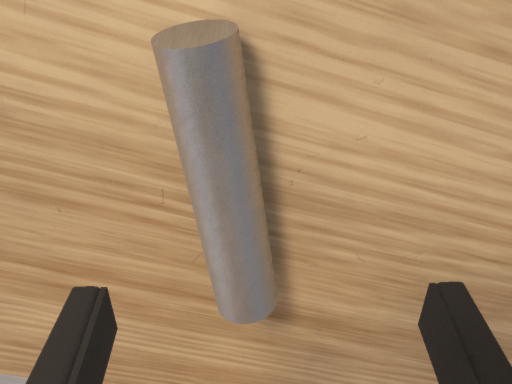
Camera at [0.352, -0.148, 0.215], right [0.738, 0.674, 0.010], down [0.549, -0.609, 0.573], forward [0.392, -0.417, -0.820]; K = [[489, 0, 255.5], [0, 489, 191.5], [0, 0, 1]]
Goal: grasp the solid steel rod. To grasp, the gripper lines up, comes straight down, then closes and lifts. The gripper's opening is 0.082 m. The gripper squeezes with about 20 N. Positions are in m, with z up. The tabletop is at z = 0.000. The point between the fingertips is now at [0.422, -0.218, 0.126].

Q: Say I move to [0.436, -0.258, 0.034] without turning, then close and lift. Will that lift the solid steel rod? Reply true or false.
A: false

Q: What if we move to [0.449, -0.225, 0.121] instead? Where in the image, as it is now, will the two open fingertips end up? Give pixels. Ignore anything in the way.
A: [181, 347] and [453, 343]

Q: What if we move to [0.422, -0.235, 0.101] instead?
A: [102, 274] and [357, 271]

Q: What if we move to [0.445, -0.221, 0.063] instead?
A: [197, 215] and [406, 212]
